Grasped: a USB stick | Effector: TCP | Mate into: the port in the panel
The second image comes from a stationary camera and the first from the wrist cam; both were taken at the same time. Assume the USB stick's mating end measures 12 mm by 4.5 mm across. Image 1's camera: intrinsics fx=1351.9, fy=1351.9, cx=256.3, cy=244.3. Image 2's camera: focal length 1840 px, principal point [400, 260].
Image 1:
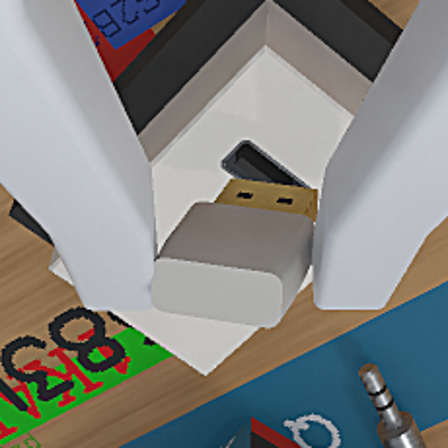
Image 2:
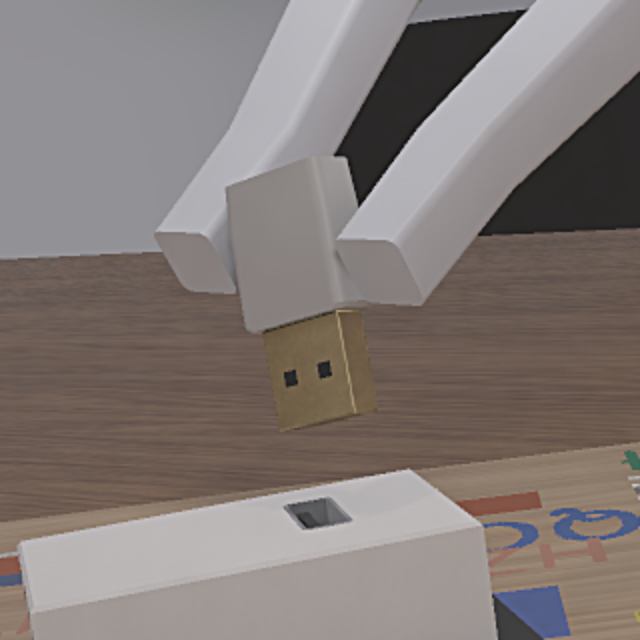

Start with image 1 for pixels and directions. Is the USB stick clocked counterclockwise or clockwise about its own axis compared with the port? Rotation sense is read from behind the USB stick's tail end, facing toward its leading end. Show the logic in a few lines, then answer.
Across its leading end, its midline runs from [229, 192] to [318, 204]
Matched to the port, that would run from [241, 167] to [306, 229]
So it's rolled about 39° counterclockwise
So: Counterclockwise
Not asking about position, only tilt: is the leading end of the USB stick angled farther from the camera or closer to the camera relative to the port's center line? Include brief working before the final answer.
Leading end at [273, 198]
20 mm back along its center line: [236, 258]
If it were straight, that would be at [269, 287]
The difference has a component of 23.5 px closer to the camera
At about 6.81 px/mm, that's 23.5 / 6.81 = 3.5 mm
Its tail end leans asin(3.5 / 20) = 10° that way, so its leading end points farther from the camera
So: Farther
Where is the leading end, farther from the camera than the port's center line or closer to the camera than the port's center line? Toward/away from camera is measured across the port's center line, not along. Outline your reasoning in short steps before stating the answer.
Image 1: leading end at [273, 198], port at [268, 178]
Image 2: leading end at [328, 421], port at [317, 513]
Let g be the gap along the axis, d the offset away from image 1's camera, and s the offset to the right in image 1
s ≈ 0.9 mm
In image 1 it looks 2.6 mm out along the axis: 0.52 g + 0.85 d = 2.6
In image 2 it looks 10.3 mm out along the axis: 0.97 g - 0.18 d - 0.16 s = 10.3
Solving: g = 10.2 mm, d = -3.2 mm
So: Closer
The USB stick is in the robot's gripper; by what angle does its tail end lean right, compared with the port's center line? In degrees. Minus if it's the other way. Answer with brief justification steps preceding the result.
Leading end at [273, 198]
20 mm back along its center line: [236, 258]
If it were straight, that would be at [269, 287]
The difference has a component of 33.6 px left
At about 8.35 px/mm, that's 33.6 / 8.35 = 4.0 mm
Its tail end leans asin(4.0 / 20) = 12° that way, so its leading end points right
So: -12
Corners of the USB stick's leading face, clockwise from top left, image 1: [230, 177], [319, 188], [316, 220], [229, 208]
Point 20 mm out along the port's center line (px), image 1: [263, 260]
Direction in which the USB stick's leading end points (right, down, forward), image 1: [0.23, -0.39, 0.89]
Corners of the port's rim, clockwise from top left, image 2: [286, 506], [326, 498], [349, 521], [306, 529]
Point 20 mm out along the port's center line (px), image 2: [293, 343]
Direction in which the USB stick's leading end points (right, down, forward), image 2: [0.18, 0.97, -0.15]
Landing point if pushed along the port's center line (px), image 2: [340, 506]
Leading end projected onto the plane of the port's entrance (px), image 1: [275, 159]
